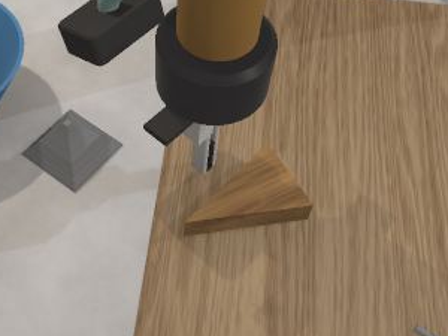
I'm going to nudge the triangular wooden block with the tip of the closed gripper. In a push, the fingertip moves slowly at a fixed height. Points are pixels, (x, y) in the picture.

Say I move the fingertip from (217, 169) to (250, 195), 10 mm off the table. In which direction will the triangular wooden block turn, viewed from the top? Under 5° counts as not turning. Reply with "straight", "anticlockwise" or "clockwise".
straight
